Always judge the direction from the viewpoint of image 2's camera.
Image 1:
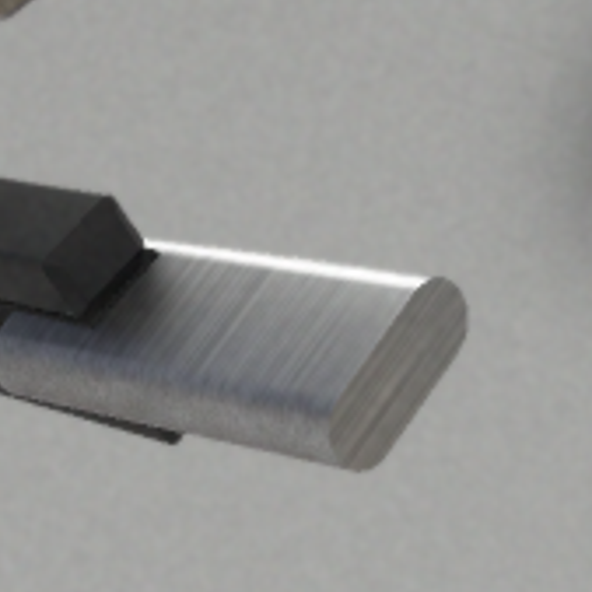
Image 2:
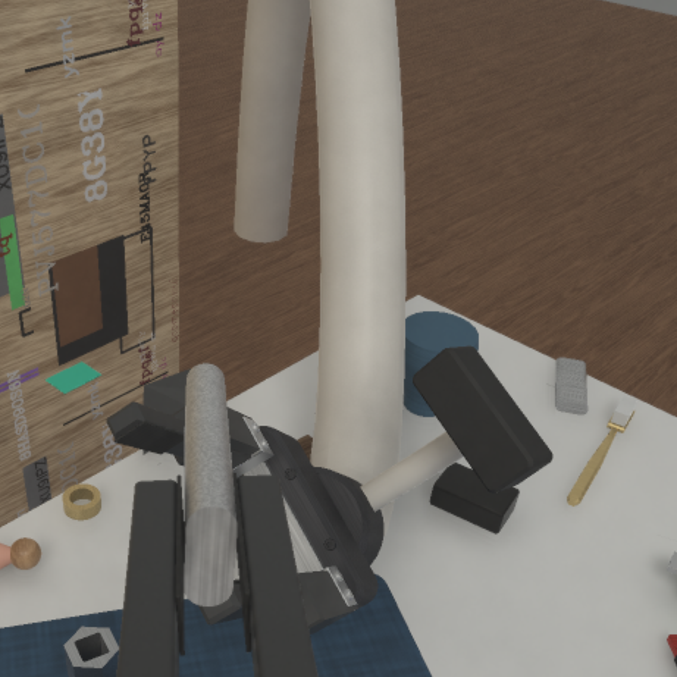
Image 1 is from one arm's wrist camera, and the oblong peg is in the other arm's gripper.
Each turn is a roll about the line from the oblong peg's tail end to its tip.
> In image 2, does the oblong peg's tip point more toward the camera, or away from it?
Away
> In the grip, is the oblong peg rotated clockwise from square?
Yes
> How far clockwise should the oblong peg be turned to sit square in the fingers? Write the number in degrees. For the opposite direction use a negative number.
-5
